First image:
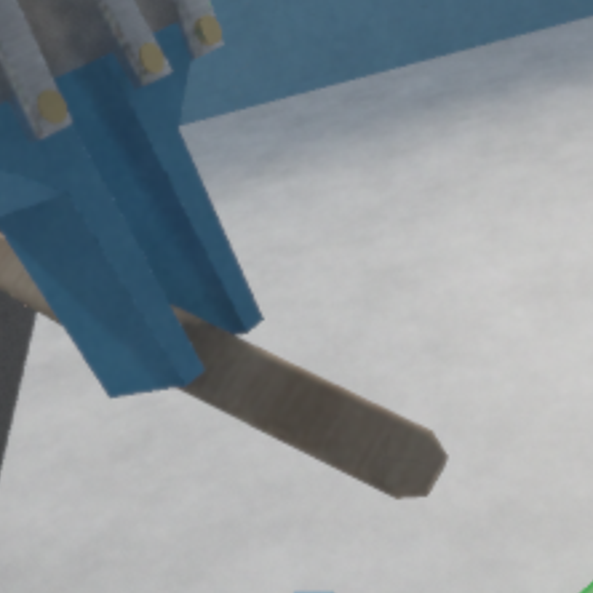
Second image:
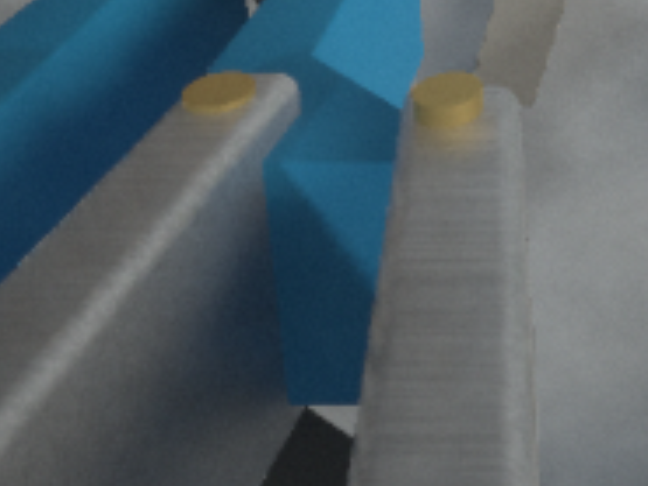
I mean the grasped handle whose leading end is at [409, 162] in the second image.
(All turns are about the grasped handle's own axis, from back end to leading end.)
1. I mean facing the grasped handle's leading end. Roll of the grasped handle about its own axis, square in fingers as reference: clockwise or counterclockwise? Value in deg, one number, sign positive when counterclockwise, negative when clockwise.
27
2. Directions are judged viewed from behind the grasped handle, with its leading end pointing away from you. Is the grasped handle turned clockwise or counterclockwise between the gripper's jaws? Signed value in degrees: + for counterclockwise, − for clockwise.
-27
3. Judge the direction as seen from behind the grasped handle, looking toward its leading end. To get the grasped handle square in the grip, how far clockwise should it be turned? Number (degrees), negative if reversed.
-27
